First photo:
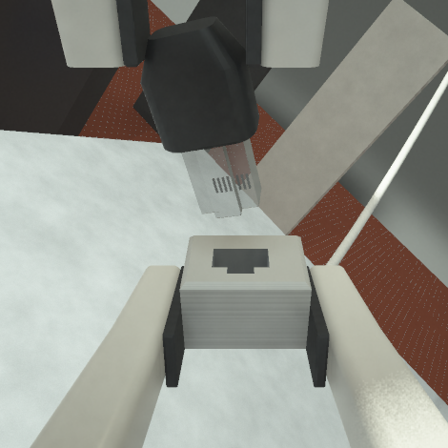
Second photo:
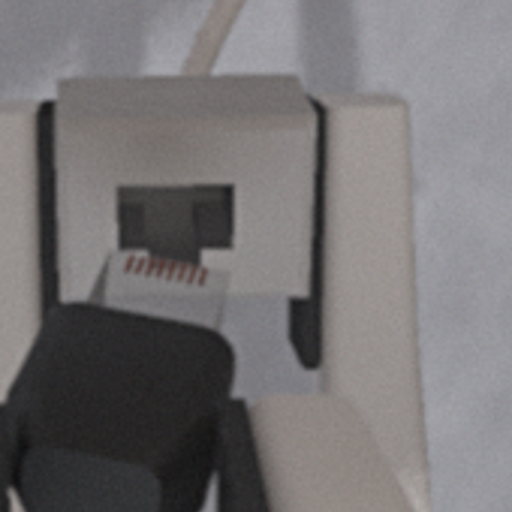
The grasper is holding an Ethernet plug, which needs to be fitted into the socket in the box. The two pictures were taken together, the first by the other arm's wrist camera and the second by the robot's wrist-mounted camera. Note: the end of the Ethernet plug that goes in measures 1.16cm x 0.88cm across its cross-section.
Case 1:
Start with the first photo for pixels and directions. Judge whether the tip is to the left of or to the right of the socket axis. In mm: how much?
left, 1.7 mm
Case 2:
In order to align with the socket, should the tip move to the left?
no
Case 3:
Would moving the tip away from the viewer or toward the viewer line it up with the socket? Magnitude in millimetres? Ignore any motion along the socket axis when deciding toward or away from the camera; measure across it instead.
away, 1.7 mm
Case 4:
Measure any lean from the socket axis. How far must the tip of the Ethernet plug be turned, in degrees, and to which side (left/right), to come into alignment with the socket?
13 degrees, left
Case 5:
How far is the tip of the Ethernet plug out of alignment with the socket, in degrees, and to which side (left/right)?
13 degrees, right
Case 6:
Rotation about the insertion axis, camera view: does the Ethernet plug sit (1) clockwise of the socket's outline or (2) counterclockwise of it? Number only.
1
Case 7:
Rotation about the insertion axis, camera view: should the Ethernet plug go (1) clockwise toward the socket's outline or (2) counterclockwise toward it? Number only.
2
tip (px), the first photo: [232, 201]
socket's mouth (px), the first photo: [240, 257]
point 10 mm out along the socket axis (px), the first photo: [240, 218]
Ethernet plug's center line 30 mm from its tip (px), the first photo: [189, 50]
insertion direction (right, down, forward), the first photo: [0.00, 0.86, 0.51]
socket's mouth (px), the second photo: [175, 217]
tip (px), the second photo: [166, 288]
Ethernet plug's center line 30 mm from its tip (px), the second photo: [98, 469]
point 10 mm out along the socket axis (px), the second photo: [181, 253]
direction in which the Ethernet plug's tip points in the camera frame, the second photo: [0.23, -0.48, 0.85]
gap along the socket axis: 14.7 mm
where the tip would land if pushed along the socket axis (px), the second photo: [159, 233]
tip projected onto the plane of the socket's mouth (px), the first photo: [233, 262]
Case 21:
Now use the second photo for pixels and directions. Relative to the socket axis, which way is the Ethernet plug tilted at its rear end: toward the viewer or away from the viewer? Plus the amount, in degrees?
away, 4 degrees
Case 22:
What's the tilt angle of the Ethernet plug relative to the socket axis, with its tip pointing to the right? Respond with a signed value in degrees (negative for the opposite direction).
13
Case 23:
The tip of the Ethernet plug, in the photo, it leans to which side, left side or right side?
right
